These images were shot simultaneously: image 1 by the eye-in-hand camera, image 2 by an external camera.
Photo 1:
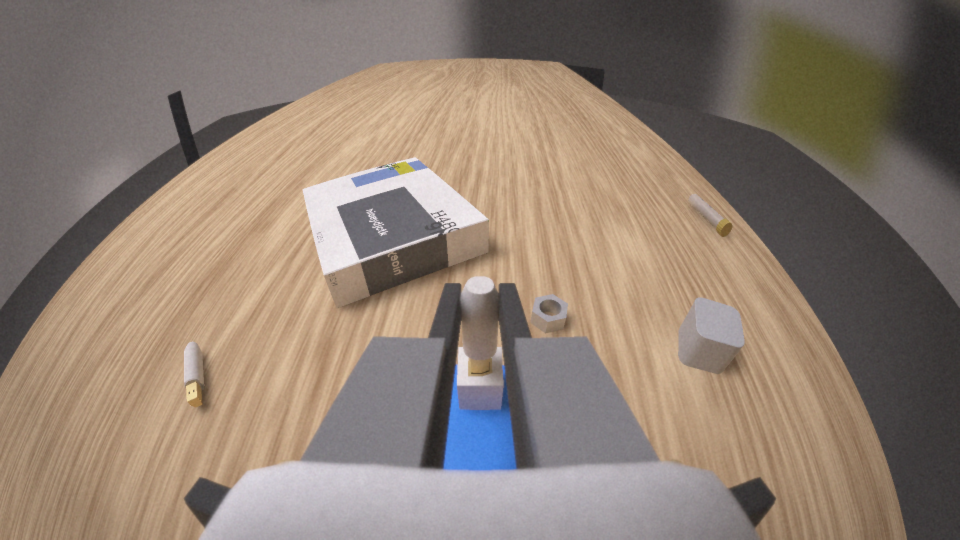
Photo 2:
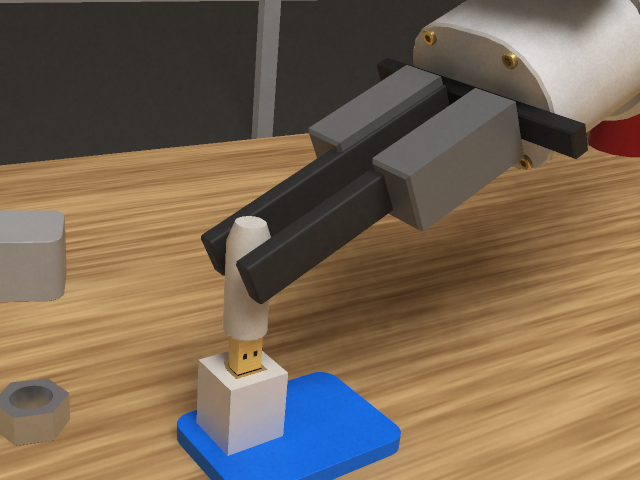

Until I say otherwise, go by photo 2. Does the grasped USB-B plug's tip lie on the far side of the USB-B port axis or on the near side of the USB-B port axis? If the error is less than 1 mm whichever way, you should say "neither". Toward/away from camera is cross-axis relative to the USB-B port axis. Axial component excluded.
neither
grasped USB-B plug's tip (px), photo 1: (480,365)
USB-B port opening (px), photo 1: (480,365)
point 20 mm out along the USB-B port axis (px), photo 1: (480,336)
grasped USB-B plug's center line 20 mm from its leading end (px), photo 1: (480,335)
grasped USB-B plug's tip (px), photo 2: (242,366)
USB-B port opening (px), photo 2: (243,366)
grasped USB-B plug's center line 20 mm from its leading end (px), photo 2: (246,306)
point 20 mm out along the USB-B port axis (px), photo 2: (246,306)
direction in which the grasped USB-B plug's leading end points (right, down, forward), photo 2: [-0.08, 0.91, 0.40]
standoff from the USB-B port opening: 0 mm
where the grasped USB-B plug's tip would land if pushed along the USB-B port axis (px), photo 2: (242,366)
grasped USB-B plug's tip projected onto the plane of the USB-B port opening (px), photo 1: (480,365)
